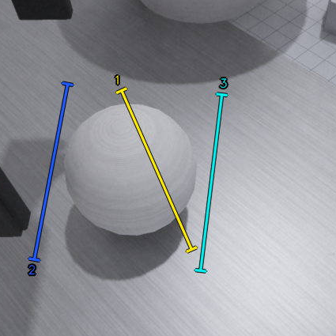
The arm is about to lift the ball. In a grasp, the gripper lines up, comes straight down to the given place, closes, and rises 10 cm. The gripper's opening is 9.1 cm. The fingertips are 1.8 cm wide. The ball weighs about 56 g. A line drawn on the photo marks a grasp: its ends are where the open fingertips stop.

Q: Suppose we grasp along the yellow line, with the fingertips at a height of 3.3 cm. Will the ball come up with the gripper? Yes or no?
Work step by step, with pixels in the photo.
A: Open fingertips: (121, 90) and (191, 249)
Way in: clear.
The fingers overlap it by 2.3 cm from their tips.
Width at the pads: 5.5 cm
Once gripped, the pads press on it about 10° from head-on.
Weight: about 56 g
Center of mass: (132, 170), 0.9 cm horizontally from the middle of where it's gripped
The pads can hold that.
Answer: Yes
